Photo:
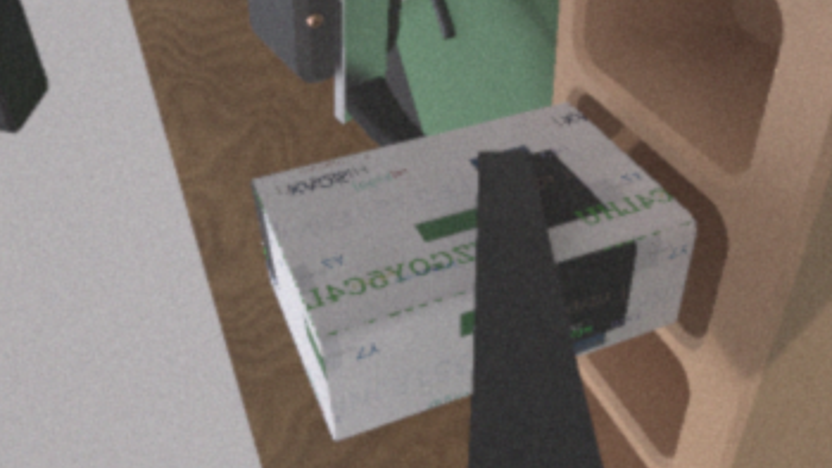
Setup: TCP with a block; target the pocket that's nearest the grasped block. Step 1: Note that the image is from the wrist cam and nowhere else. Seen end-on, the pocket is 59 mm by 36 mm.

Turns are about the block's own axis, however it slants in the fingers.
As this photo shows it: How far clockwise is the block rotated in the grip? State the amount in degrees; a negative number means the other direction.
-2
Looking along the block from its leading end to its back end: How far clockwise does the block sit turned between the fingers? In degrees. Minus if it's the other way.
2
